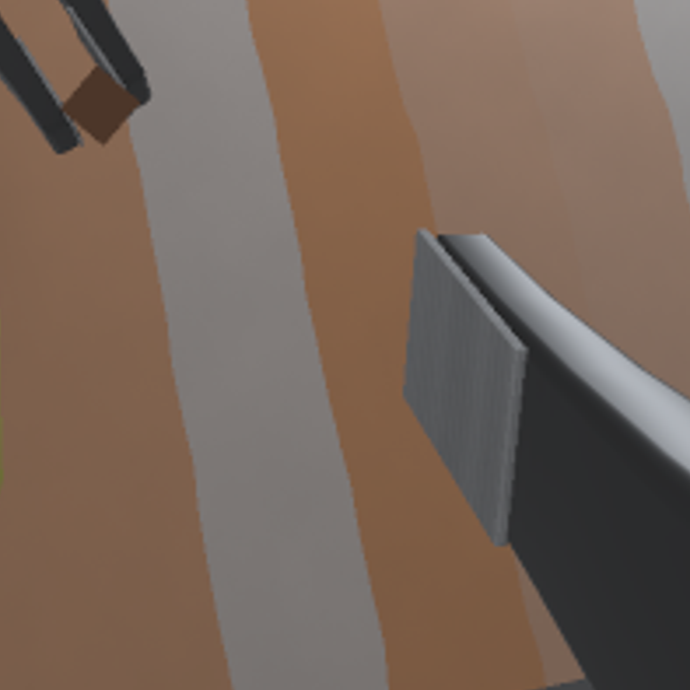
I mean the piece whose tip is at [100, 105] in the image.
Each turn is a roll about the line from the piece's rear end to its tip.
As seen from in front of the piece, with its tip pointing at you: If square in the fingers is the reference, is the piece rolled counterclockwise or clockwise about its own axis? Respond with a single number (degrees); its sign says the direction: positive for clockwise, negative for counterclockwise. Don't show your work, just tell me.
-18
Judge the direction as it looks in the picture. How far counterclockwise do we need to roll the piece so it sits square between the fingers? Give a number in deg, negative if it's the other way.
-18
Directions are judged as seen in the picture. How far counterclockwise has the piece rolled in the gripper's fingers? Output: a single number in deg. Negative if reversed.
18
